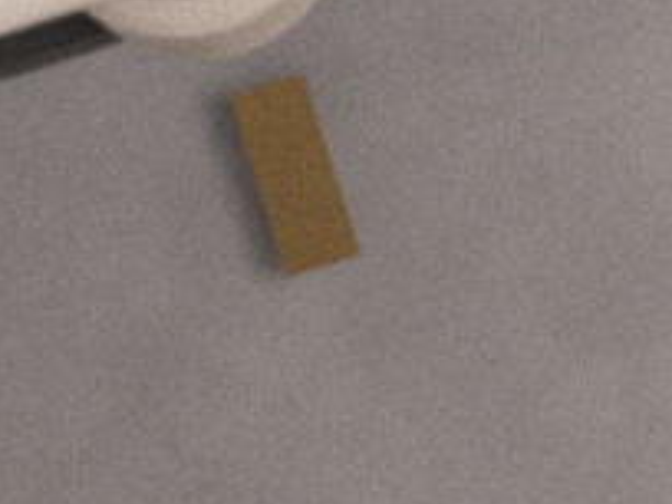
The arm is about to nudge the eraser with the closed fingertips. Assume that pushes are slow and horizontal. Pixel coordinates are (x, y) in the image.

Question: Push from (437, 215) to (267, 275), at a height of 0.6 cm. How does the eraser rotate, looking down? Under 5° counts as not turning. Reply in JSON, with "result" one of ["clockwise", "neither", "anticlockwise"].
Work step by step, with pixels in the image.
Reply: In the image, it goes mostly left.
The center of mass is at (296, 175).
The push's line passes below the center of mass.
Pushing left, below the center of mass, turns it clockwise.
Answer: {"result": "clockwise"}
